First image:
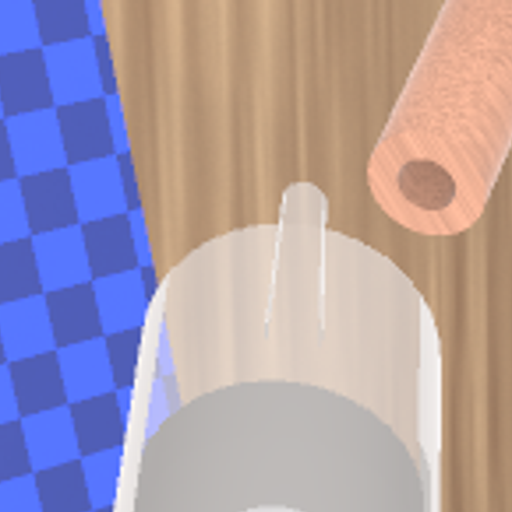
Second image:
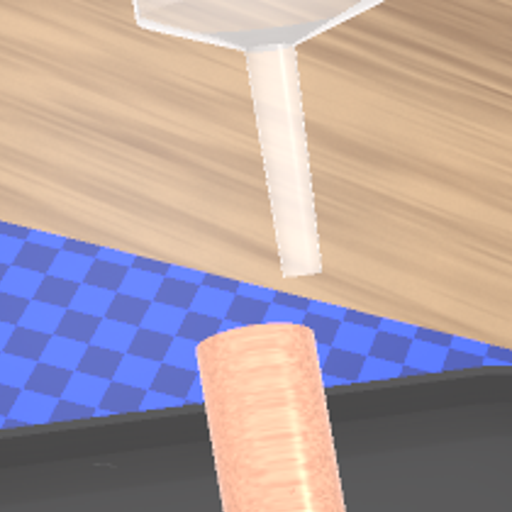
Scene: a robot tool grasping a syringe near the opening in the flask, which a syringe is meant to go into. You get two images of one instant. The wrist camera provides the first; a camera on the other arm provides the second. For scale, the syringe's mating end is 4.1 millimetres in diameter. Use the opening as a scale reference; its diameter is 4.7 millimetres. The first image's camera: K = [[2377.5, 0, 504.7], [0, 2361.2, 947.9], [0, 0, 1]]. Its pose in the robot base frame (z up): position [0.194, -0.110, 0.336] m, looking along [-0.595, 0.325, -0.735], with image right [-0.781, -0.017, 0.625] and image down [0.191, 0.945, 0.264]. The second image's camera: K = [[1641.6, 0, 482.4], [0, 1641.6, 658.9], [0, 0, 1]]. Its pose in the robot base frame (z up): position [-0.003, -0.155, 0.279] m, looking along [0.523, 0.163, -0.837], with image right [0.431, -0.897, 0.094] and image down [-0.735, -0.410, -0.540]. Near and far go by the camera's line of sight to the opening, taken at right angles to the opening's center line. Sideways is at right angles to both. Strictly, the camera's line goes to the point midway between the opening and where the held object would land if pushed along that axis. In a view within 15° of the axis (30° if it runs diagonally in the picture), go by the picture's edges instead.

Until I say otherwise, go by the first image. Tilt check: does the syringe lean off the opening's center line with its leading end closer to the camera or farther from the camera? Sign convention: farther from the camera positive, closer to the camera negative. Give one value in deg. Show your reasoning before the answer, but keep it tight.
If it were straight, the syringe would be seen about 42° from end-on
It's seen about 29° from end-on
Its rear end leans 42 - 29 = 13° closer to the camera, so its leading end points farther from the camera
Answer: 13
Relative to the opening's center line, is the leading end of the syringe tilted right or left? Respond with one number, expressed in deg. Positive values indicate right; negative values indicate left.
-11
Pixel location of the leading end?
(304, 201)
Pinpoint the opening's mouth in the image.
(426, 184)
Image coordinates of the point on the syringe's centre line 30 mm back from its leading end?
(286, 428)
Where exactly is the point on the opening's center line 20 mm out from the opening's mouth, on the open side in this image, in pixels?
(350, 351)
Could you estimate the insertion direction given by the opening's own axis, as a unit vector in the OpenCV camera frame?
[0.26, -0.79, 0.55]
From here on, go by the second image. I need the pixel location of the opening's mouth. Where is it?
(255, 342)
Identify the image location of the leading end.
(302, 275)
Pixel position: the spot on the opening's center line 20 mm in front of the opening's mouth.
(213, 104)
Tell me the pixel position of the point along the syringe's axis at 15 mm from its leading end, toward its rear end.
(275, 90)
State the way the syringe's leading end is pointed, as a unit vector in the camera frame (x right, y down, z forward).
[0.12, 0.96, 0.24]
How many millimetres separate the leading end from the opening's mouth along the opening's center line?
6.9 mm
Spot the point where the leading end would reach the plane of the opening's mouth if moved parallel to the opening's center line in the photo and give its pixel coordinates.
(316, 353)
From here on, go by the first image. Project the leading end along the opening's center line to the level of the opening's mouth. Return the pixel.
(331, 147)
